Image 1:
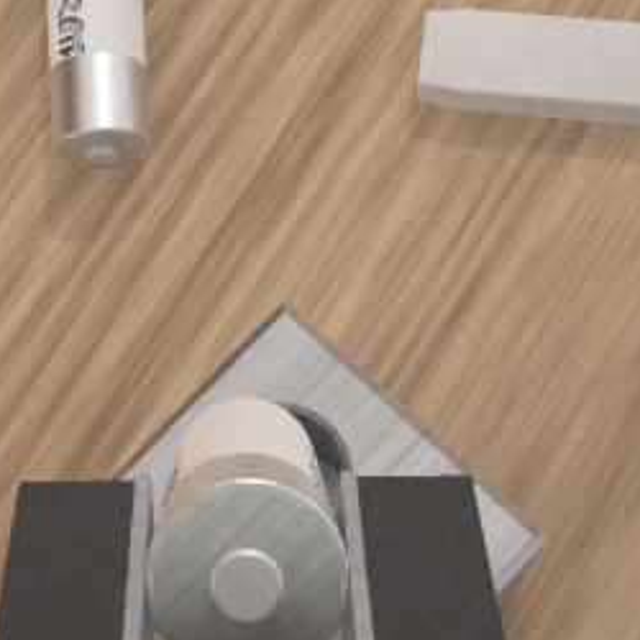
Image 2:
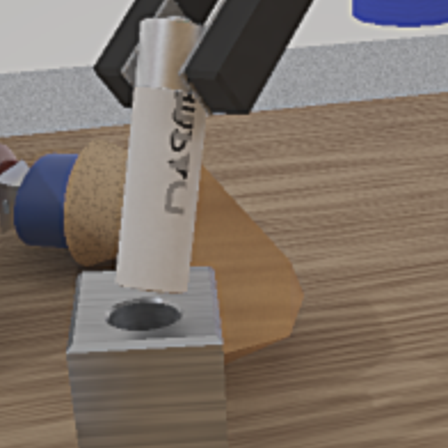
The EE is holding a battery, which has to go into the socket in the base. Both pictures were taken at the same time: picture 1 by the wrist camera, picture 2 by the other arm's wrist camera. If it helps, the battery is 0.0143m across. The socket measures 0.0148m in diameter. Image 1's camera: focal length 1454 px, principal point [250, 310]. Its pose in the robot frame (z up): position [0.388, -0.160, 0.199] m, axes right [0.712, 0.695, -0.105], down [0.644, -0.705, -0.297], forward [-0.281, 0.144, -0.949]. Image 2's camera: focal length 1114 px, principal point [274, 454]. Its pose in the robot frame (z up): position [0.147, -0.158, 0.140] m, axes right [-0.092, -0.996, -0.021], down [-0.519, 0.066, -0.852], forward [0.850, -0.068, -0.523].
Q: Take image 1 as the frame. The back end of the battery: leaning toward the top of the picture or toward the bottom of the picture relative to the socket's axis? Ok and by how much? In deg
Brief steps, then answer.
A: Tip at [245, 466]
50 mm back along its center line: [247, 582]
If it were straight, that would be at [168, 327]
The difference has a component of 246.6 px toward the bottom of the picture
At about 14.11 px/mm, that's 246.6 / 14.11 = 17.5 mm
Its back end leans asin(17.5 / 50) = 20° that way, so its tip points toward the top of the picture
So: 20° down

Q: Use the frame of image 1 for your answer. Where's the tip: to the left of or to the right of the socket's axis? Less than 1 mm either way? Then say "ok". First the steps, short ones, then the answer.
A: Tip at [245, 466], socket at [276, 476]
Gap along the axis ≈ 6.1 mm
Pushed straight in, it lands at [251, 477]
Its miss has a component of 25.3 px left
Scale that way ≈ 9.3 px/mm
Offset = 25.3 / 9.3 = 2.7 mm
So: left
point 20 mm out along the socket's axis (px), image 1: [258, 435]
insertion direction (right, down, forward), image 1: [0.11, 0.30, 0.95]
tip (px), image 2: [151, 289]
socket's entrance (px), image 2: [143, 313]
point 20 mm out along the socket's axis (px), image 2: [135, 218]
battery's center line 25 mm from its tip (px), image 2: [164, 160]
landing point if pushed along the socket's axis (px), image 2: [153, 317]
